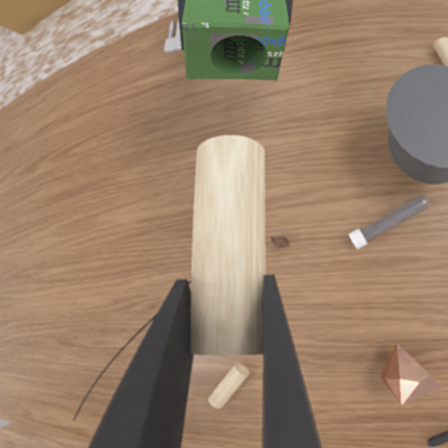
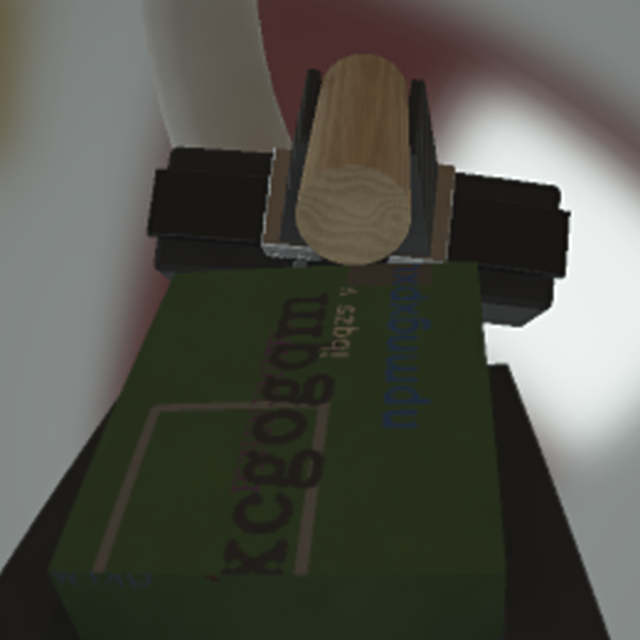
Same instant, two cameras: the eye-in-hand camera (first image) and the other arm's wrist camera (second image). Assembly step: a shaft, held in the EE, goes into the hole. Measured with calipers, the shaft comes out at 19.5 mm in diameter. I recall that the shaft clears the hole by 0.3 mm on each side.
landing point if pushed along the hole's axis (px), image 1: (231, 51)
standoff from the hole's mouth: 45 mm

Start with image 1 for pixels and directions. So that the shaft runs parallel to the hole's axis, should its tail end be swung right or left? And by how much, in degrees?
right, 1°
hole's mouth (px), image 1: (238, 55)
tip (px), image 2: (353, 216)
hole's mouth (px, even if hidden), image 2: (348, 359)
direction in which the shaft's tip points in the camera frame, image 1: [0.00, -1.00, 0.08]
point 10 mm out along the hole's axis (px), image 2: (353, 316)

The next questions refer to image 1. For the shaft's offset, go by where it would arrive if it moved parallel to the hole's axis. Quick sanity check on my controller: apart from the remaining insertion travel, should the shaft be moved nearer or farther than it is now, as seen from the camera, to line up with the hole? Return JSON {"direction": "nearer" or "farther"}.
{"direction": "farther"}
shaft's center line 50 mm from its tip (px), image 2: (362, 105)
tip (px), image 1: (230, 152)
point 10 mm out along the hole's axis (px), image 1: (238, 74)

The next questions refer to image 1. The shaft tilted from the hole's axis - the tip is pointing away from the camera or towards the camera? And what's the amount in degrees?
towards, 4°

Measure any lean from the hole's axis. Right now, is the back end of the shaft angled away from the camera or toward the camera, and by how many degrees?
Away from the camera, 4 degrees
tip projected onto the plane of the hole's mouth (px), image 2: (329, 374)
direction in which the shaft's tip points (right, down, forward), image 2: [0.00, 0.70, -0.72]

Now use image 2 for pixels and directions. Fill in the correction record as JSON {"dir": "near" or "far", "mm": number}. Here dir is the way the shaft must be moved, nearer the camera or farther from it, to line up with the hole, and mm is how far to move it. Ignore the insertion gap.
{"dir": "near", "mm": 3}
